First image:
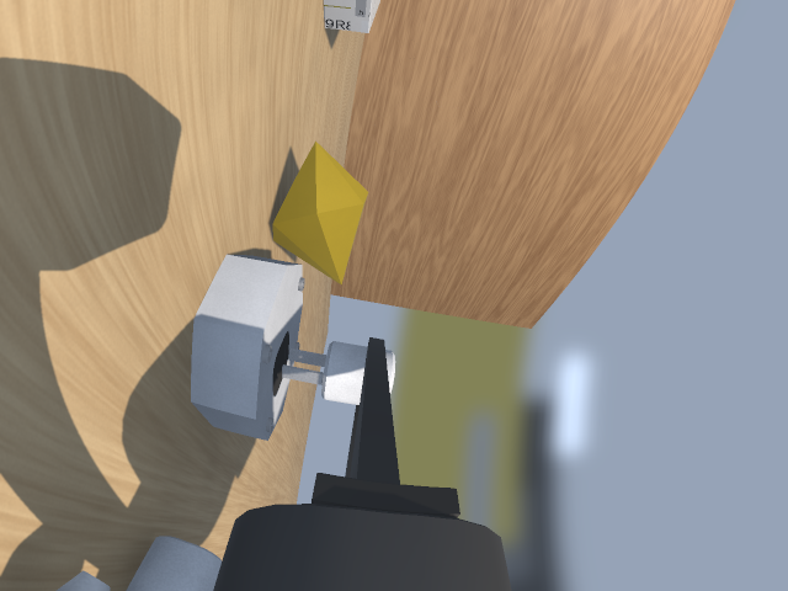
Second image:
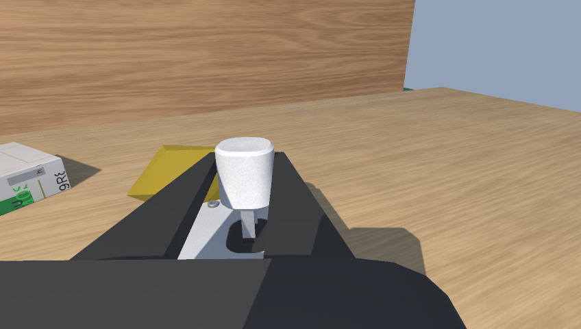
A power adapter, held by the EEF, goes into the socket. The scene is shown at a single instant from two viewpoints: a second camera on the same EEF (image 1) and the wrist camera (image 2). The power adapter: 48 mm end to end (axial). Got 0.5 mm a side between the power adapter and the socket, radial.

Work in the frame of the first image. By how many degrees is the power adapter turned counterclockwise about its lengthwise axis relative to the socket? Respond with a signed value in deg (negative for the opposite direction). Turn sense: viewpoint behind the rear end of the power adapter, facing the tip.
-2
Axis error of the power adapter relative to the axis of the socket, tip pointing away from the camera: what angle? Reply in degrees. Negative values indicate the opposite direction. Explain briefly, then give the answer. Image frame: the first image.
If it were straight, the power adapter would be seen about 80° from end-on
It's seen about 80° from end-on
Its rear end leans 80 - 80 = 0°
Final answer: 0
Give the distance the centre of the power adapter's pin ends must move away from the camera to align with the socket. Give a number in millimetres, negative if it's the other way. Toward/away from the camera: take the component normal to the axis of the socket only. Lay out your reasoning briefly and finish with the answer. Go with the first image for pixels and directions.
The first image: tip at [285, 362], socket at [281, 363]
The second image: tip at [250, 230], socket at [250, 234]
Let g be the gap along the axis, d the offset away from the first image's camera, and s the offset downward in the first image
s ≈ -0.9 mm
In the first image it looks 1.7 mm out along the axis: 0.98 g + 0.18 d = 1.7
In the second image it looks 0.1 mm across the axis (right is positive): 0.75 d + 0.66 s = 0.1
Solving: g = 1.6 mm, d = 0.9 mm
Final answer: -0.9
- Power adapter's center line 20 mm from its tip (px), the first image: [328, 370]
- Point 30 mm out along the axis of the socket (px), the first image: [346, 375]
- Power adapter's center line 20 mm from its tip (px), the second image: [248, 197]
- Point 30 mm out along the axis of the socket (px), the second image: [247, 183]
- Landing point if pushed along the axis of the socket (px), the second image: [250, 232]
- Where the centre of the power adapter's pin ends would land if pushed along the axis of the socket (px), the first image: [282, 361]
